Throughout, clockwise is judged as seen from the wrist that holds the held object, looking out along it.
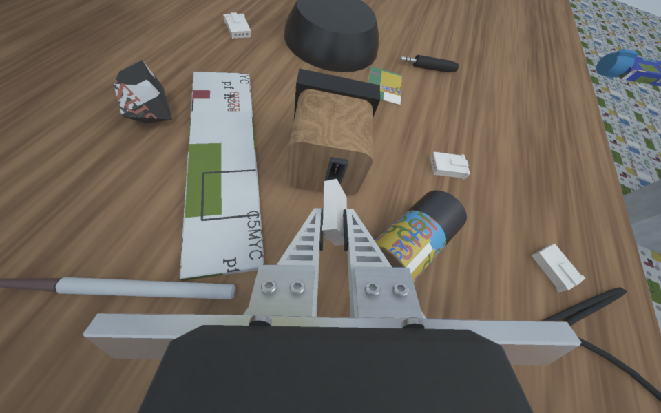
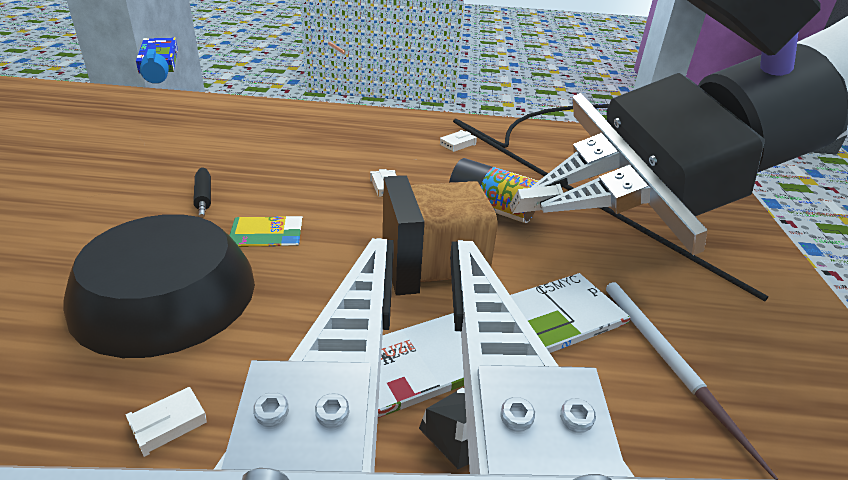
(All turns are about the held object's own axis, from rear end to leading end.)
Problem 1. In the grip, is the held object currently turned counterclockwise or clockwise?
counterclockwise
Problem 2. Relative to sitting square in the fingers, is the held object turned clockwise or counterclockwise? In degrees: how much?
20 degrees counterclockwise
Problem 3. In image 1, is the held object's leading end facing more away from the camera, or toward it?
away
